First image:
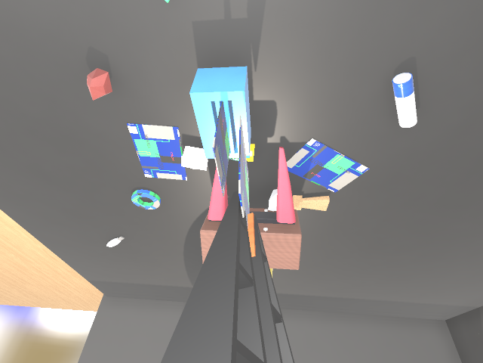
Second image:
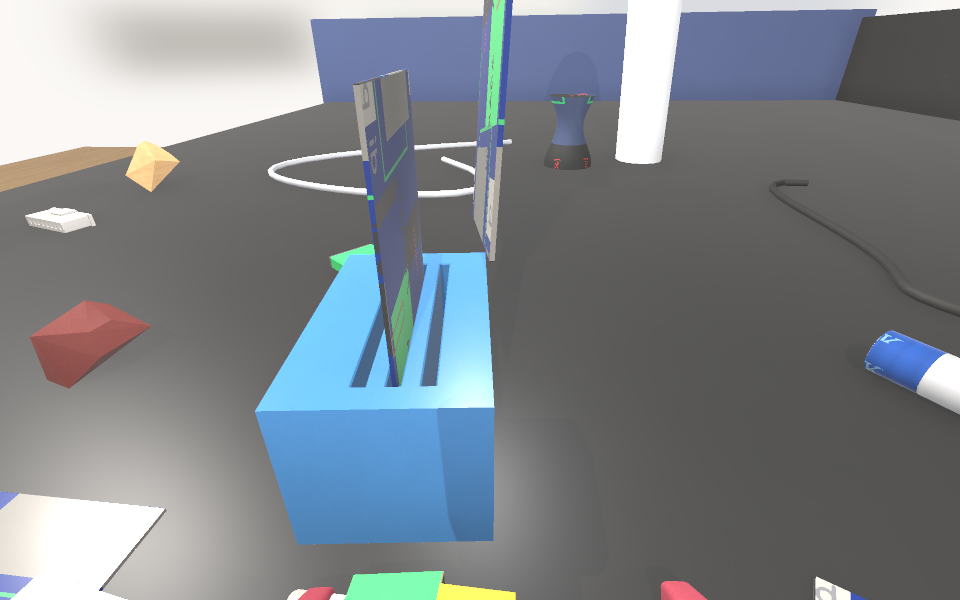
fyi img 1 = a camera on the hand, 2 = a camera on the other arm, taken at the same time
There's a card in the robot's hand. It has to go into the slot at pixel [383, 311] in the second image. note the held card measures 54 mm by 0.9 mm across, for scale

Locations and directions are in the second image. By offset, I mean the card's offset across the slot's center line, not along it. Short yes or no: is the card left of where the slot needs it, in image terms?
No
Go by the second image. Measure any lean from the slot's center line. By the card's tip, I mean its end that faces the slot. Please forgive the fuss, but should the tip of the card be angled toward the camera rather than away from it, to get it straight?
No
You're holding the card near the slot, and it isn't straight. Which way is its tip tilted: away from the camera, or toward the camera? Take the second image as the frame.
toward
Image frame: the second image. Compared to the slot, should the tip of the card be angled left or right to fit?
Right.
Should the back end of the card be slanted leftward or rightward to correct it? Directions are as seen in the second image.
It should be slanted leftward.
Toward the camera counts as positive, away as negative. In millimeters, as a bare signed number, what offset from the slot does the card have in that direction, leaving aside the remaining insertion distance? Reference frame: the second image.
4
